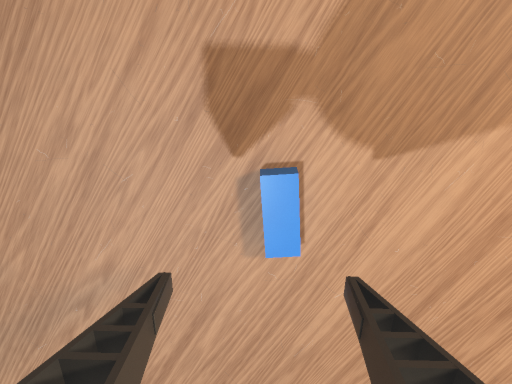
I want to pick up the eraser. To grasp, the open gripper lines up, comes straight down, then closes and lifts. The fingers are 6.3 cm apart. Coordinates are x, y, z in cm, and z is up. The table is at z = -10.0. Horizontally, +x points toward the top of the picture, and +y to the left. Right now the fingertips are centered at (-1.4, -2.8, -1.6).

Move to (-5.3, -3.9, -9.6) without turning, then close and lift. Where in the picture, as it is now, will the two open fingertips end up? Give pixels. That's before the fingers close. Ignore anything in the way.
(226, 253) and (328, 255)

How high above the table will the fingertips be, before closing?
0.4 cm

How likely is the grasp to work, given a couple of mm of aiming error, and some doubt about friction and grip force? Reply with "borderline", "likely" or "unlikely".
borderline
